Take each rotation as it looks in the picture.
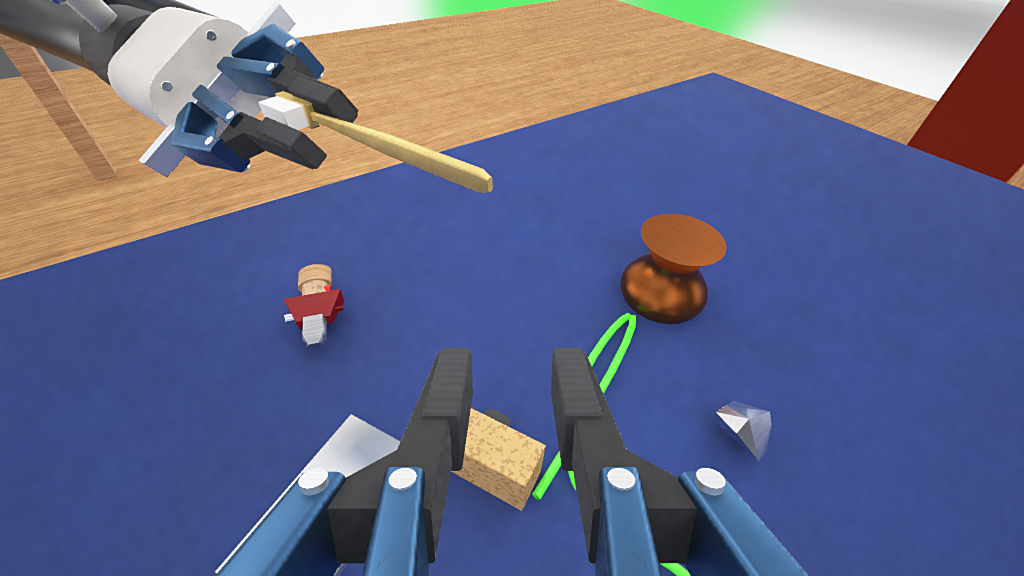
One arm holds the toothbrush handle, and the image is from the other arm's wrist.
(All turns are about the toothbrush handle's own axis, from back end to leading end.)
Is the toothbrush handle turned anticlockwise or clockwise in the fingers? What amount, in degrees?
clockwise, 29.5°

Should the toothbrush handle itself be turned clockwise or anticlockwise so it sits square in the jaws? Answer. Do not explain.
anticlockwise
